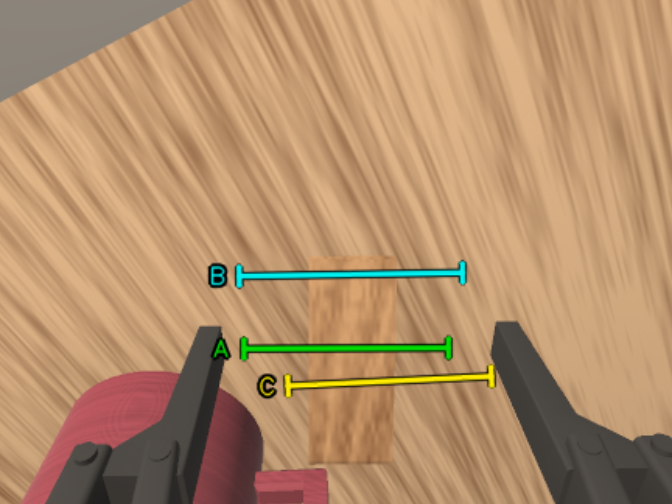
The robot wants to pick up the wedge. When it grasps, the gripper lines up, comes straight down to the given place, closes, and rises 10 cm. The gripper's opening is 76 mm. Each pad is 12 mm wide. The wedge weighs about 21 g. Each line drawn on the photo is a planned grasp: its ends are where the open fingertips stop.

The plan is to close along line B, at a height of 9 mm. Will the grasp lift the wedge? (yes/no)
no
